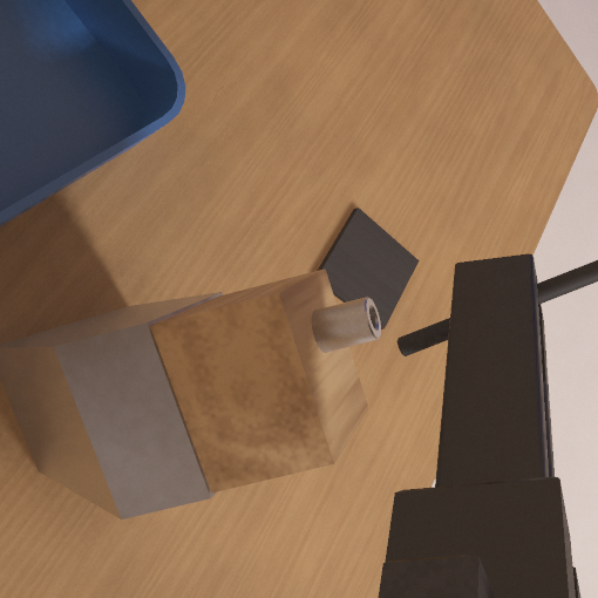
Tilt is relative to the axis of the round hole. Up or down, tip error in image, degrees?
Down 7°
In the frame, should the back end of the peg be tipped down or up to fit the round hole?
down
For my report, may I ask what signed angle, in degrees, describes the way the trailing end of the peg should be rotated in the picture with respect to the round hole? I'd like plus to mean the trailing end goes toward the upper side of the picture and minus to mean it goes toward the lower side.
-7°
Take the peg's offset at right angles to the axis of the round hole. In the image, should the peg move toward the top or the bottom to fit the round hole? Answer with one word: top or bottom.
top
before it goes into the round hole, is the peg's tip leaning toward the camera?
yes
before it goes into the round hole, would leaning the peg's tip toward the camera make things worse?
yes
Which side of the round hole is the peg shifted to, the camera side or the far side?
The far side, 8.4 mm.
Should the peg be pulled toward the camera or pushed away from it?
pulled
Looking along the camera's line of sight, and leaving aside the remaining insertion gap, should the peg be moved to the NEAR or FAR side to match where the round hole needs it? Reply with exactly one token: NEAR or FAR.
NEAR
